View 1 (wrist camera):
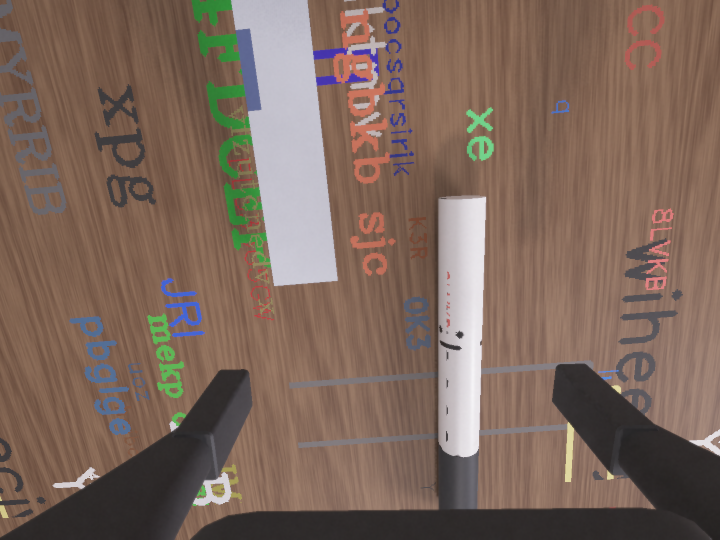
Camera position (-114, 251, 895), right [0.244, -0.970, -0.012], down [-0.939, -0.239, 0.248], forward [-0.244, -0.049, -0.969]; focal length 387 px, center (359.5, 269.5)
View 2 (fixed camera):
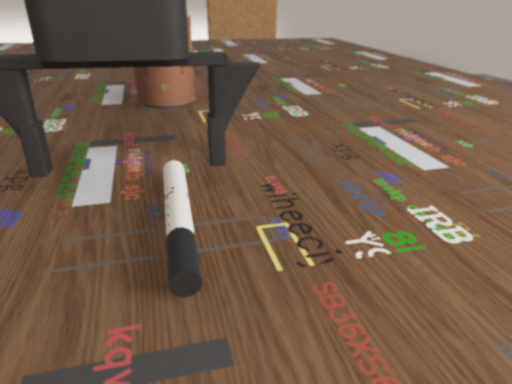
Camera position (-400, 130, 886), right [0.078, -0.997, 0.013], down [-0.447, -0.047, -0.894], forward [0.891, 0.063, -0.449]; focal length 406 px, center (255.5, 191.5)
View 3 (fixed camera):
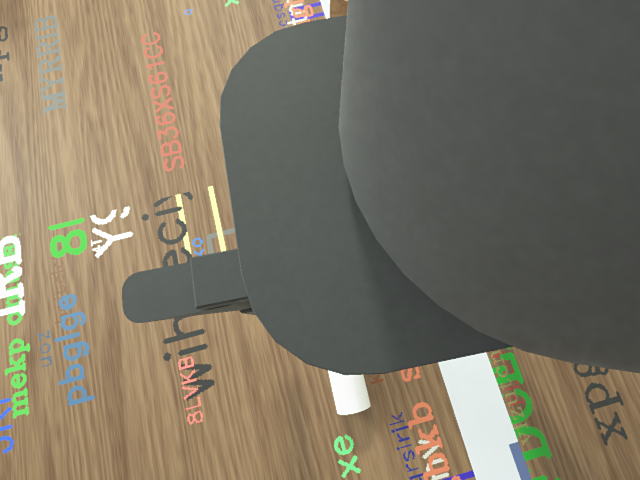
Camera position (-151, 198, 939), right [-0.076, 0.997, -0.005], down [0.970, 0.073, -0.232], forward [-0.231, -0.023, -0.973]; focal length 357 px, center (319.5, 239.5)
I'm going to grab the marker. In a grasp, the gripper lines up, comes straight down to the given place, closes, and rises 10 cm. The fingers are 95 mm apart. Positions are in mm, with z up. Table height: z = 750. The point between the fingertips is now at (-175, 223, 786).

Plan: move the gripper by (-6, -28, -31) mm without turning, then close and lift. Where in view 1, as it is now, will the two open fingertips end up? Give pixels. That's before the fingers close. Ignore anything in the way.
(339, 374) and (578, 370)

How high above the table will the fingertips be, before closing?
6 mm

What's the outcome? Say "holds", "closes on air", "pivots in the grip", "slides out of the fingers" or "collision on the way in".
holds

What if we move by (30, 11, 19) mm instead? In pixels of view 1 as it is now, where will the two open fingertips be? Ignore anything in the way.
(206, 314) and (589, 307)

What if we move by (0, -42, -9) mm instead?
(378, 400) and (655, 396)

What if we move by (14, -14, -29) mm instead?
(315, 322) and (565, 318)

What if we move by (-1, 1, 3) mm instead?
(243, 397) and (552, 392)

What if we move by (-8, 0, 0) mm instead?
(247, 408) and (544, 404)
